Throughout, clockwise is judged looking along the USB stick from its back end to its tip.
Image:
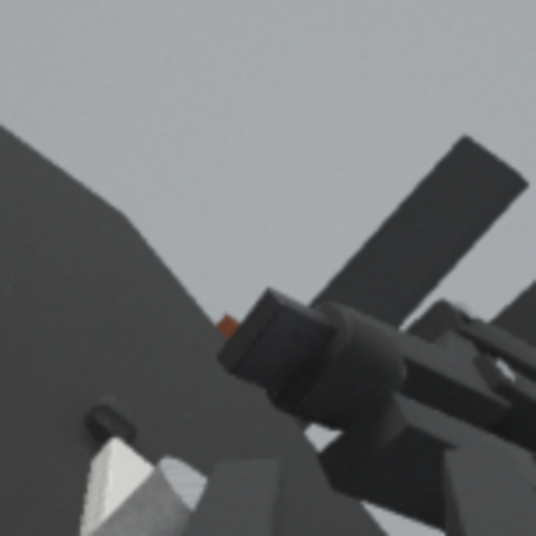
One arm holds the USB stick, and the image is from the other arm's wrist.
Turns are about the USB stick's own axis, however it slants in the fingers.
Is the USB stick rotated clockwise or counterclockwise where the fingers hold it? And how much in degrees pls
Clockwise, 13 degrees
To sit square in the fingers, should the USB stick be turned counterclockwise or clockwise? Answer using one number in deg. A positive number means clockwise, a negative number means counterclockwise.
-13
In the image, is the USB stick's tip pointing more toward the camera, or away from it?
Toward
